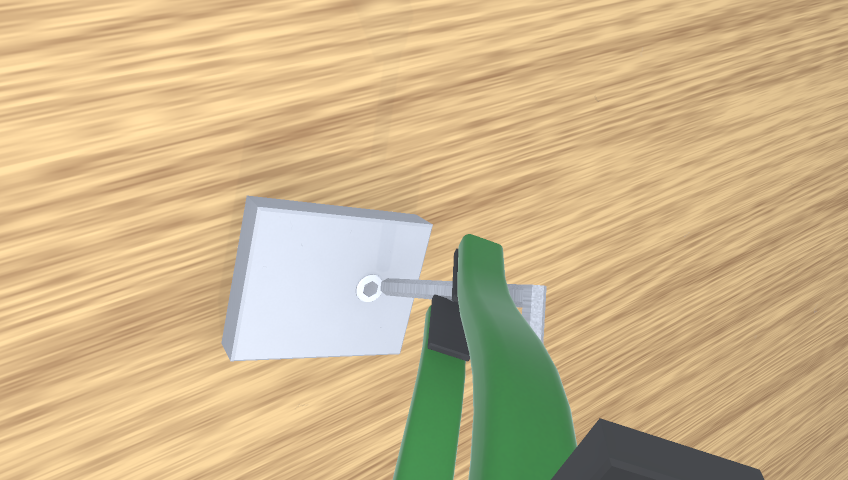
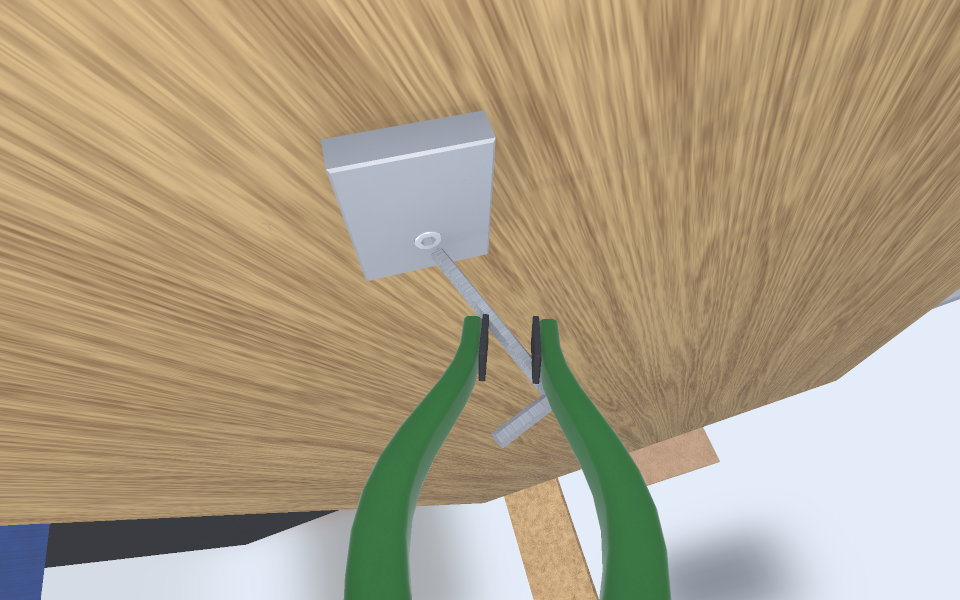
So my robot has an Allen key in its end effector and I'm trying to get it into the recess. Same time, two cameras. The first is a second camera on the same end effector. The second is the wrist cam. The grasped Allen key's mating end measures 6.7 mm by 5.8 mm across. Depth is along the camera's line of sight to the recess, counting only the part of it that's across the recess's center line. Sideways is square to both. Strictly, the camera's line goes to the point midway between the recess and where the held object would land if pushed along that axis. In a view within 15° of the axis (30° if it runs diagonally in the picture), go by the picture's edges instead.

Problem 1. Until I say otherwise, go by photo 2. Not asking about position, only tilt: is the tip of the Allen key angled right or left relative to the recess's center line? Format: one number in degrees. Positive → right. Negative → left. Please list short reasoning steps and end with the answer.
Tip at [436, 252]
50 mm back along its center line: [508, 340]
If it were straight, that would be at [466, 357]
The difference has a component of 44.9 px right
At about 2.55 px/mm, that's 44.9 / 2.55 = 17.6 mm
Its rear end leans asin(17.6 / 50) = 21° that way, so its tip points left
Answer: -21

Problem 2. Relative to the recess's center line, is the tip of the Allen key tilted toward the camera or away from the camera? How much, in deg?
toward, 5°

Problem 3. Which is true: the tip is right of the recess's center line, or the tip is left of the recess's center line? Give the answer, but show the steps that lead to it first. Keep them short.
Tip at [436, 252], recess at [428, 241]
Gap along the axis ≈ 3.3 mm
Pushed straight in, it lands at [434, 246]
Its miss has a component of 4.8 px right
Scale that way ≈ 2.33 px/mm
Offset = 4.8 / 2.33 = 2.1 mm
Answer: right

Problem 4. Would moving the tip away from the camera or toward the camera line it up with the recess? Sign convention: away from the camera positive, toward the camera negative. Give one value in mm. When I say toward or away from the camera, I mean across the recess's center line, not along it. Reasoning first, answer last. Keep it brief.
Photo 2: tip at [436, 252], recess at [428, 241]
Photo 1: tip at [386, 286], recess at [370, 289]
Let g be the gap along the axis, d the offset away from photo 2's camera, and s the offset to the right in photo 2
s ≈ 2.1 mm
In photo 2 it looks 5.6 mm out along the axis: 0.82 g + 0.58 d = 5.6
In photo 1 it looks -4.8 mm across the axis (down is positive): -0.65 d - 0.76 s = -4.8
Solving: g = 3.3 mm, d = 4.9 mm
Answer: -4.9

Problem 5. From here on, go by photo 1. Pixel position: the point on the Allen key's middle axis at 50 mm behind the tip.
[469, 292]

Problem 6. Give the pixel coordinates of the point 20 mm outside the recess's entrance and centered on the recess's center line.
[394, 310]

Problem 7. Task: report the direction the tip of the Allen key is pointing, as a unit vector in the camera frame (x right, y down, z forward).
[-0.59, 0.02, 0.81]

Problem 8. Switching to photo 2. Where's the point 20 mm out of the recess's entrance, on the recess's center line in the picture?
[439, 280]

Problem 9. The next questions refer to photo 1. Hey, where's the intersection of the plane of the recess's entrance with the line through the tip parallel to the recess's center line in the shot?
[382, 283]

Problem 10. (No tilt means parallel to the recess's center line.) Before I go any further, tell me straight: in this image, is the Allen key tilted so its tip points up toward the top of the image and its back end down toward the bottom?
No

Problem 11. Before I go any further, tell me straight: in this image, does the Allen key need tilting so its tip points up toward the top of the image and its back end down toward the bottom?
Yes

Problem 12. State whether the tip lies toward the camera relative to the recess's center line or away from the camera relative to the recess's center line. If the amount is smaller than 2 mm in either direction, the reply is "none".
away
